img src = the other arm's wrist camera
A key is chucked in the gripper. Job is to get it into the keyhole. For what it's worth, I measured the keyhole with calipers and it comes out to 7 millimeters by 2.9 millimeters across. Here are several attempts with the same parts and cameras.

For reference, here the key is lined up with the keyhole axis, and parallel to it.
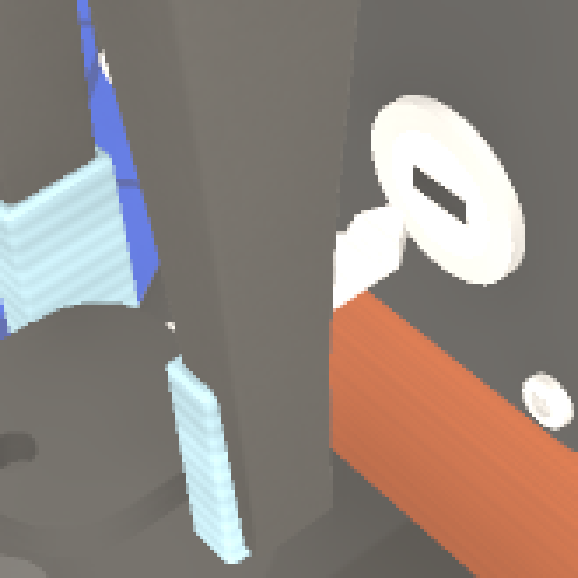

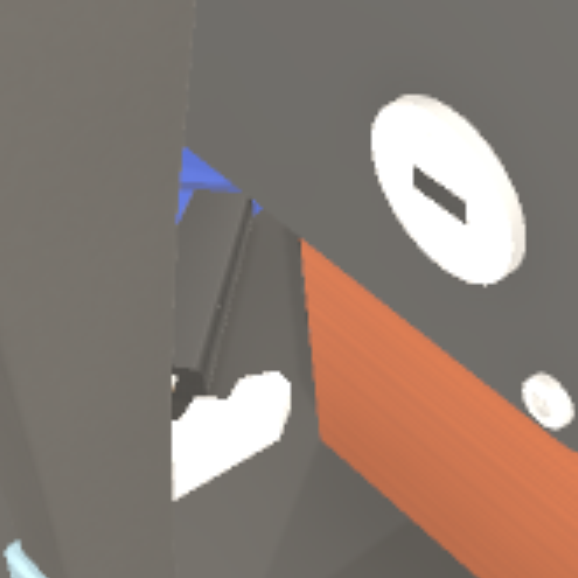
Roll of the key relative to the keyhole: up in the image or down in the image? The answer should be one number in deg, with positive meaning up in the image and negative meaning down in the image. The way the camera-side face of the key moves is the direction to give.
-4

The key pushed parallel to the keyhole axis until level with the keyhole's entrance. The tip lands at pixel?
[470, 264]

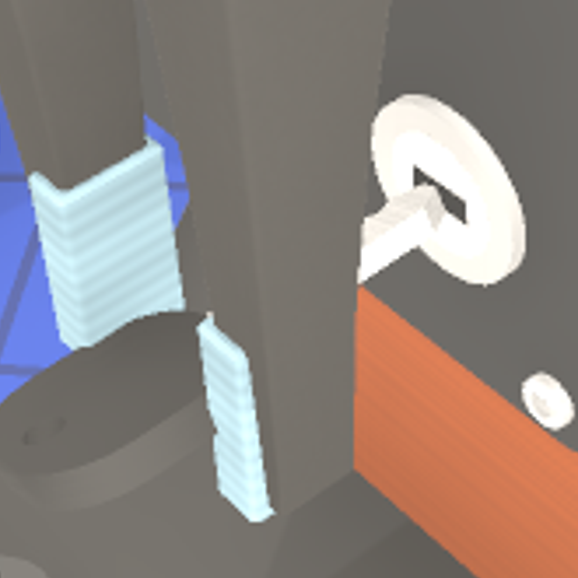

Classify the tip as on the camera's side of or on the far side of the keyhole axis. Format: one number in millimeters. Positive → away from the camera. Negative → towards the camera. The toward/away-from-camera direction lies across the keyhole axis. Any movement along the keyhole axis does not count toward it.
0.0

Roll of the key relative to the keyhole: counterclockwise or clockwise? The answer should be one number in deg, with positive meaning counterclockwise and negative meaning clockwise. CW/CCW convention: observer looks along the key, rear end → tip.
26

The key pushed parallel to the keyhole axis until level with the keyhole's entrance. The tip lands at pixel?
[439, 194]

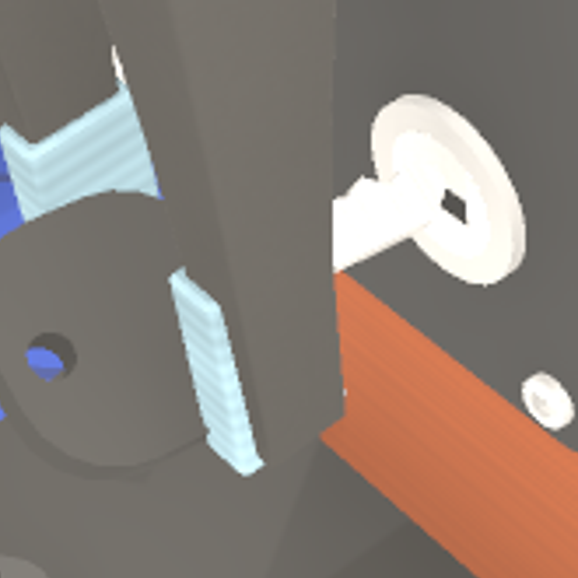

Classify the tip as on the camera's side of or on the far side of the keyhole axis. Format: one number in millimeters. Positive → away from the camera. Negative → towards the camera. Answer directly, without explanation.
-1.5

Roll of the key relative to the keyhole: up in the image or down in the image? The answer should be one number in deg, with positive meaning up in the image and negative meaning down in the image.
-32

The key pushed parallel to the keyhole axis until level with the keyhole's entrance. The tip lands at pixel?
[438, 177]

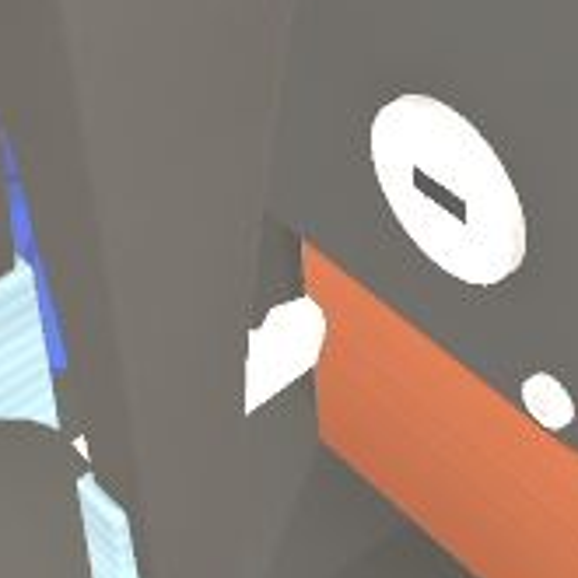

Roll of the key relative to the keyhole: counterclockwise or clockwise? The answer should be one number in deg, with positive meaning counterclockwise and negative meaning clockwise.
0

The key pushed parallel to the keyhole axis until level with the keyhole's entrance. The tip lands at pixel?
[456, 220]

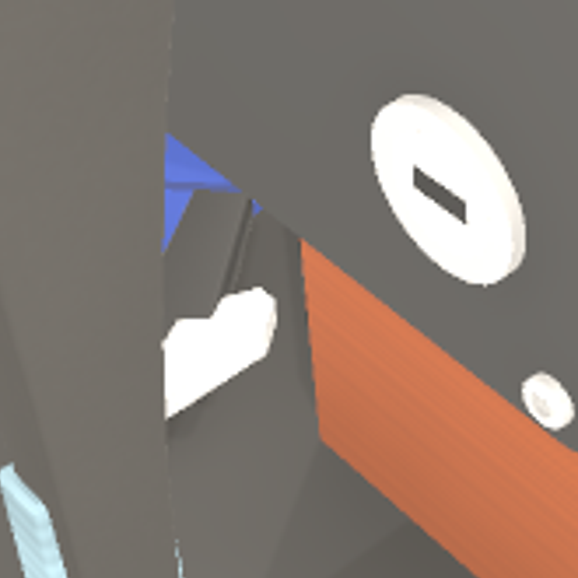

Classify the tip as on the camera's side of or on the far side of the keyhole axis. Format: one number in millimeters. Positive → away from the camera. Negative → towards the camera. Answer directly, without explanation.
-0.1

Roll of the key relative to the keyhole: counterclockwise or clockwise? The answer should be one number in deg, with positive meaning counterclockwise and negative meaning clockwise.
0

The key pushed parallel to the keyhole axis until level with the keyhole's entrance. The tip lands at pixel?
[440, 194]

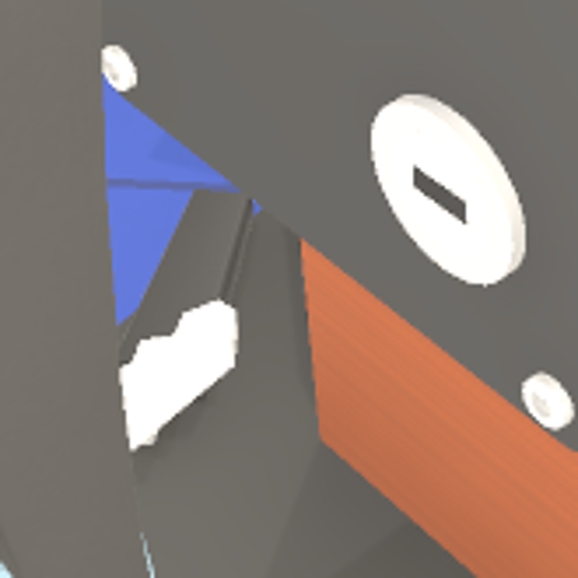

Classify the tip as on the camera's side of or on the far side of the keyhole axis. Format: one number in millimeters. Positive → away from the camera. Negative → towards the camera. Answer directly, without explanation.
-1.1

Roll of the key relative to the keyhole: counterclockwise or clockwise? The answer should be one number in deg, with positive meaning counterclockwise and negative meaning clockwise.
1

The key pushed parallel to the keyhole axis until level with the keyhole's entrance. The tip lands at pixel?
[439, 181]
